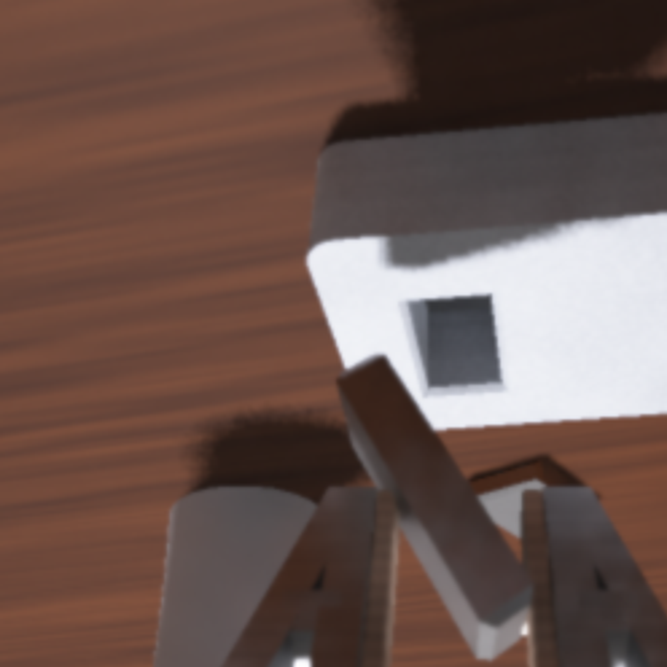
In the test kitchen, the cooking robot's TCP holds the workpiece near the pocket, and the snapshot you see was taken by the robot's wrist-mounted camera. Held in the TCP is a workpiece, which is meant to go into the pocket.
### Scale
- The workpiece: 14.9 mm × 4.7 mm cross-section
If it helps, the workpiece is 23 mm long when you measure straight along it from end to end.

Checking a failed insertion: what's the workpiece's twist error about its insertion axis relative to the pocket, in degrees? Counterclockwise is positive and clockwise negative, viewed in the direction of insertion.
-4°
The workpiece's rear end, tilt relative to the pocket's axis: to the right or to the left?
right
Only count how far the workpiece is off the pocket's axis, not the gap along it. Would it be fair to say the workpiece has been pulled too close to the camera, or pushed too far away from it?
pulled
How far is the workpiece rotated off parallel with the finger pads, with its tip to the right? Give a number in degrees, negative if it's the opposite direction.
-33
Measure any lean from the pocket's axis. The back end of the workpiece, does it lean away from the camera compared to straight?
Yes
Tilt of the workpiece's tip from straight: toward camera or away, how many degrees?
Toward, 4°
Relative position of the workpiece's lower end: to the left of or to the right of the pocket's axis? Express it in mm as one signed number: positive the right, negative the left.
-9
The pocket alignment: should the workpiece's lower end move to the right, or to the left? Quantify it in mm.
right, 9 mm
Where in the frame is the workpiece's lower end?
(362, 394)
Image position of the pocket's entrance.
(457, 349)
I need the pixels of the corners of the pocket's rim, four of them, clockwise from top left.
(405, 304), (491, 297), (503, 388), (428, 394)
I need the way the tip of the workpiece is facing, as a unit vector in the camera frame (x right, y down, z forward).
[-0.54, -0.67, 0.50]
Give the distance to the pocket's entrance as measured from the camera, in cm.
10.7 cm
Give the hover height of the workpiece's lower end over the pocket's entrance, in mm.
15 mm
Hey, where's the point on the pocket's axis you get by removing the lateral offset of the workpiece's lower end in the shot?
(461, 474)
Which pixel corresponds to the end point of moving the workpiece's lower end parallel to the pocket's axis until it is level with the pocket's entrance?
(369, 261)
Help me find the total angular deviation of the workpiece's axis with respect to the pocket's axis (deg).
32°
